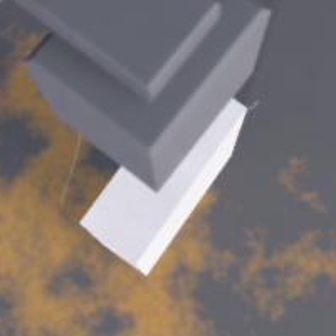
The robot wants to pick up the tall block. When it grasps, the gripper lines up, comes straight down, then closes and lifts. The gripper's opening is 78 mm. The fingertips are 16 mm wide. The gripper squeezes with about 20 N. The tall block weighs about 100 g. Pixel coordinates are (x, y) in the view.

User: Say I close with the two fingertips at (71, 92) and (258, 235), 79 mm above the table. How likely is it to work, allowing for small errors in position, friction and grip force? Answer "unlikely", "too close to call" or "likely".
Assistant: too close to call
